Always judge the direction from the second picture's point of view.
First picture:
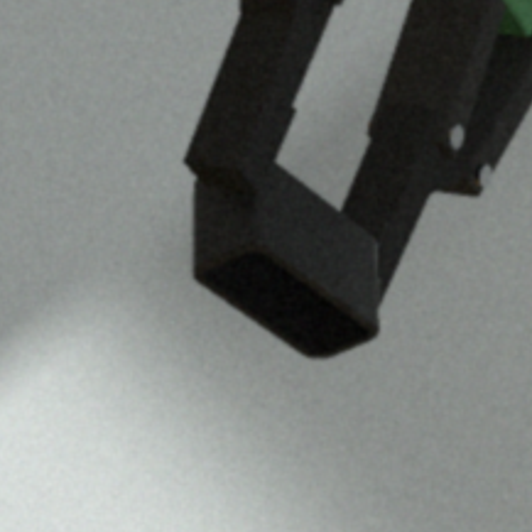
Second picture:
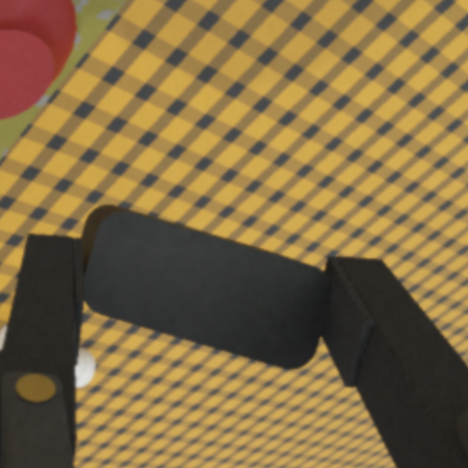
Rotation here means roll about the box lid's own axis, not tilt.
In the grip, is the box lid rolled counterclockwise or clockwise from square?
clockwise
